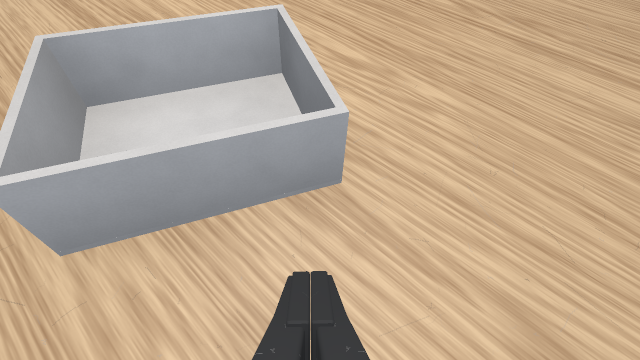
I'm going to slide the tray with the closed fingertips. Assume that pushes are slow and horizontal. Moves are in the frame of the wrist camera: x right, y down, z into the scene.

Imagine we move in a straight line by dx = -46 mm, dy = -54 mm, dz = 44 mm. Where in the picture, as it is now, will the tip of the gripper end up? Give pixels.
(213, 153)

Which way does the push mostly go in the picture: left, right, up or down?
up

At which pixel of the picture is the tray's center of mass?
(192, 119)

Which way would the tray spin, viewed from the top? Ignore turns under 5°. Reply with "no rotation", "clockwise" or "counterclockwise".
no rotation

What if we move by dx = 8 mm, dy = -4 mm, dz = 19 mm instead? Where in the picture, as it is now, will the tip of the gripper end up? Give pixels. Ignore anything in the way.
(333, 278)

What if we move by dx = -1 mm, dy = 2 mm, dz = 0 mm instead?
(307, 315)

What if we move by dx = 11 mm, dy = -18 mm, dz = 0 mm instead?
(345, 255)
